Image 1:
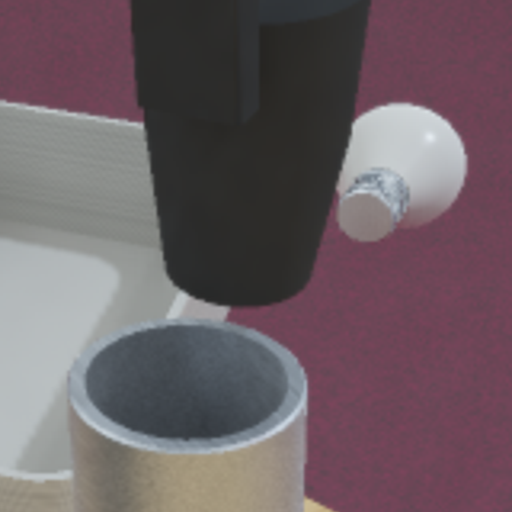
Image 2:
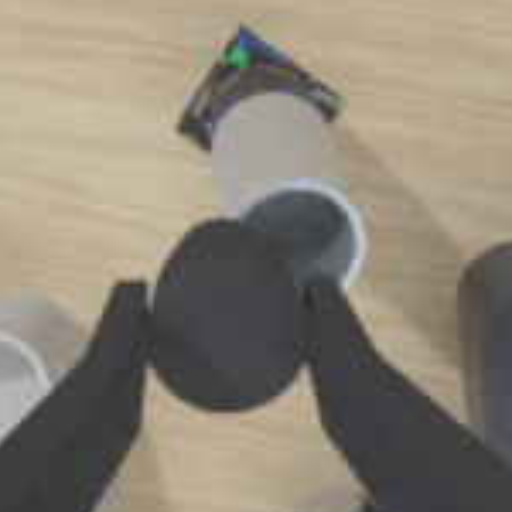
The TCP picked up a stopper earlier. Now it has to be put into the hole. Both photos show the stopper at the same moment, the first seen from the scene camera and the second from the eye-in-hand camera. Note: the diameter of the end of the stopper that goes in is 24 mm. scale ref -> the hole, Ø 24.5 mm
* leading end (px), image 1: (237, 266)
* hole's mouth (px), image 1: (184, 380)
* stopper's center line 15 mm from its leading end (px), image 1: (243, 164)
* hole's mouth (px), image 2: (296, 247)
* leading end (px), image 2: (220, 262)
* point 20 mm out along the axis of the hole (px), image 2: (305, 284)
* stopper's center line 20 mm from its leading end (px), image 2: (223, 296)
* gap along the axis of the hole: 7.8 mm
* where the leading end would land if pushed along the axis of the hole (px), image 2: (220, 249)
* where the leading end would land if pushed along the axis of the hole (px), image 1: (237, 318)
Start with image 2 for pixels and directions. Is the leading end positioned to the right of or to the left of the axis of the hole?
left
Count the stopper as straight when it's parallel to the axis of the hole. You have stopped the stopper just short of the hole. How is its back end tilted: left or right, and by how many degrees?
Right, 2°
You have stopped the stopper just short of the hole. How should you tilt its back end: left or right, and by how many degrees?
Left, 2°
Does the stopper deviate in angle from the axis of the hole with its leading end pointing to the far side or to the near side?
far side
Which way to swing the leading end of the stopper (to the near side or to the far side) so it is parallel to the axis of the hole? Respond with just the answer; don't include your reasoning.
near side
